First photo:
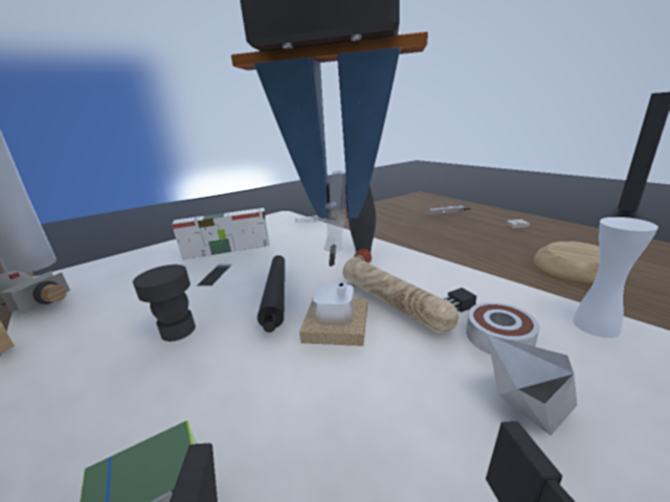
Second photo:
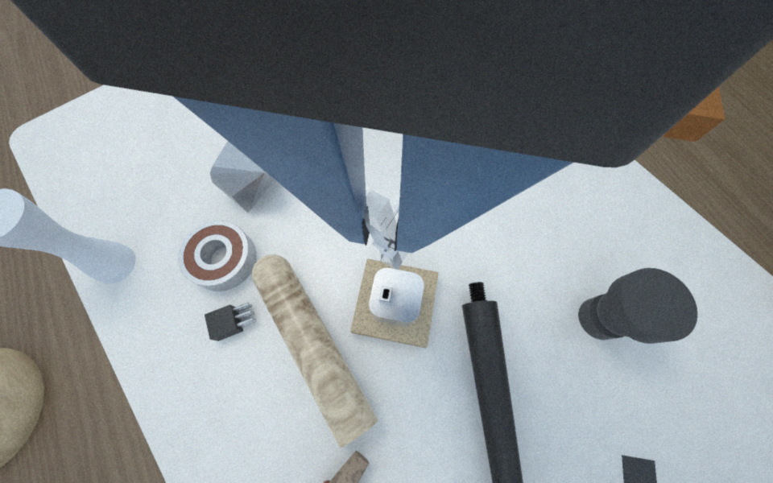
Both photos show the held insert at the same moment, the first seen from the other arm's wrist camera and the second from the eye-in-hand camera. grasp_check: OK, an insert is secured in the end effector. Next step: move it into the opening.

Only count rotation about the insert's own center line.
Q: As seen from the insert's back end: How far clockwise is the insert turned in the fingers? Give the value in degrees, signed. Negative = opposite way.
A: 22.1
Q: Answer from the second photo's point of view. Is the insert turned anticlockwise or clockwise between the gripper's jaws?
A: clockwise
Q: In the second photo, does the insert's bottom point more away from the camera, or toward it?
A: away
